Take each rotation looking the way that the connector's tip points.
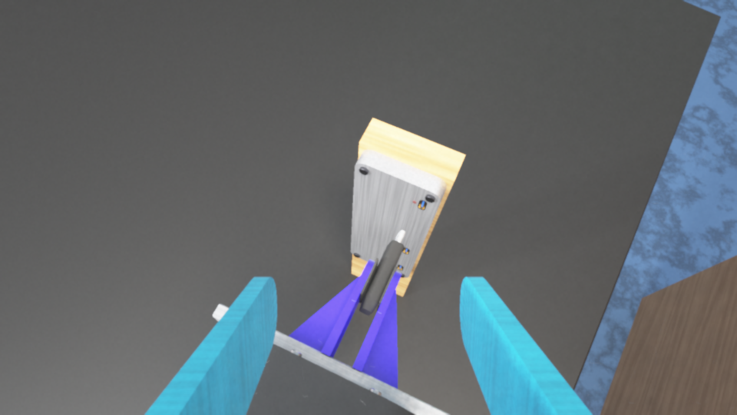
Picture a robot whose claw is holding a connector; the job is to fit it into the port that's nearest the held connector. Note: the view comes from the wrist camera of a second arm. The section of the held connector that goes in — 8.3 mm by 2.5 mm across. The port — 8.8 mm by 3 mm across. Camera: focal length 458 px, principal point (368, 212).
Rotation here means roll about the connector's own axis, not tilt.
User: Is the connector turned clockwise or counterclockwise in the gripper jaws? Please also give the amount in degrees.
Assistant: Clockwise, 11°

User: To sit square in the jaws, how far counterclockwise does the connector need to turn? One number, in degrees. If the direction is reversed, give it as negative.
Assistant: 11
